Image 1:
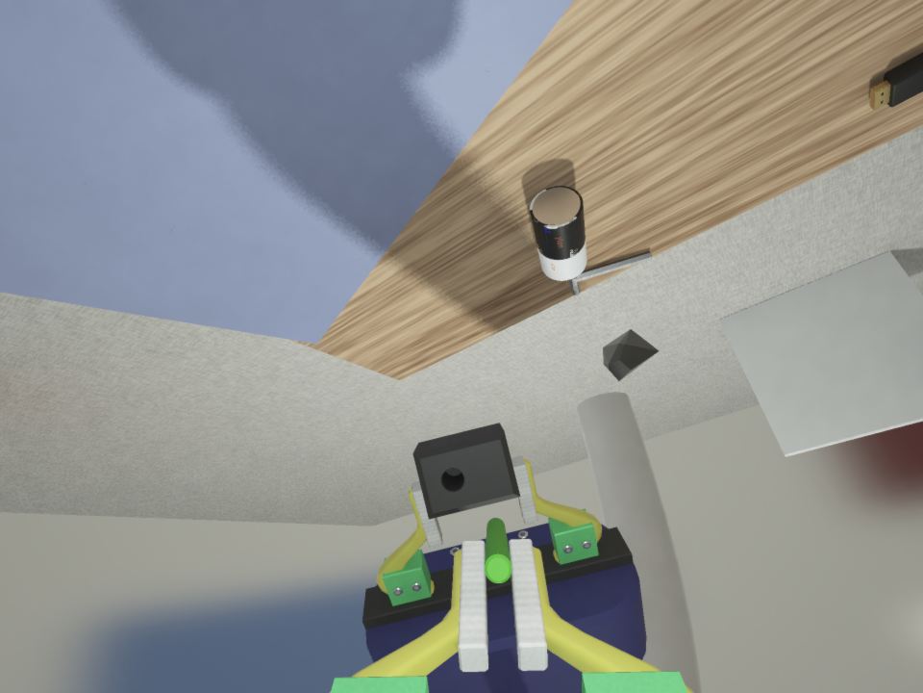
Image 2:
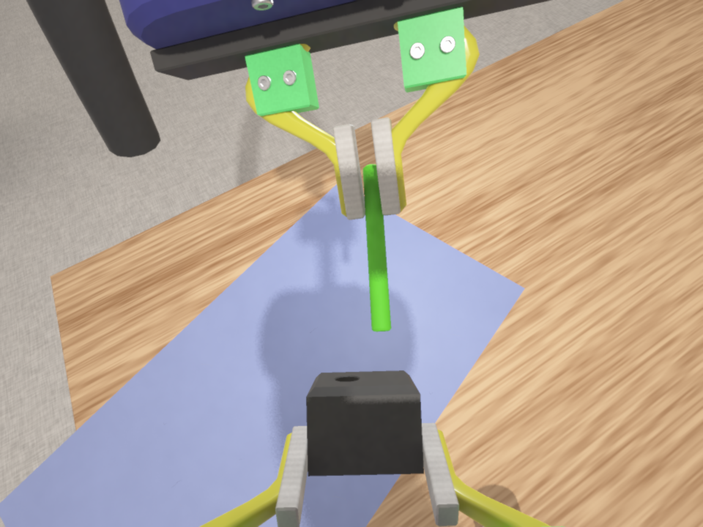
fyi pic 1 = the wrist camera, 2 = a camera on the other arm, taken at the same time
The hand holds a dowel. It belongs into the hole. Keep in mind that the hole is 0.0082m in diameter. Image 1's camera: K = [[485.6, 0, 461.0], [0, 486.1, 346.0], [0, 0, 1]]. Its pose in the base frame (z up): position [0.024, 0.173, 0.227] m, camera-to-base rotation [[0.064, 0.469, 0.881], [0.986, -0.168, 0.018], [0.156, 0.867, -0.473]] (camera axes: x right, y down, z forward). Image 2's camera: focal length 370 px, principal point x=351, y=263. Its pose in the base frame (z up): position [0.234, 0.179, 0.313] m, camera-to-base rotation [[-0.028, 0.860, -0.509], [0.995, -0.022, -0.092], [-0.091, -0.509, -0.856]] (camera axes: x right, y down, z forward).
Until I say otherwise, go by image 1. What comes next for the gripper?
Tilt the dowel's rear end 3° right and 10° to the far side, pivoting on its tip. Shift the dowel 13.7 mm left and 12.1 mm to the near side. Then push it straight in.
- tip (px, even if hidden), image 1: x=495, y=527
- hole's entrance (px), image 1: x=452, y=480
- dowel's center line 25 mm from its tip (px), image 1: x=496, y=542
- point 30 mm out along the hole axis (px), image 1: x=450, y=504
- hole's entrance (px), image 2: x=347, y=378
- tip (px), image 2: x=381, y=331
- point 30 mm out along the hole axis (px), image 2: x=344, y=290
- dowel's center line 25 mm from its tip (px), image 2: x=376, y=252
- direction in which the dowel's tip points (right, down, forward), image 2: [0.04, 0.97, -0.25]
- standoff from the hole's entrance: 17.3 mm
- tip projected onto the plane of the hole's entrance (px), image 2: x=383, y=388
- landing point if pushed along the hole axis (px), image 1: x=492, y=510

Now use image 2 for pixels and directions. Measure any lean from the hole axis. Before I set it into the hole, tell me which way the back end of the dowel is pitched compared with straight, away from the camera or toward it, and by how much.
Away from the camera by 10°

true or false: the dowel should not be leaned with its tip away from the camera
false
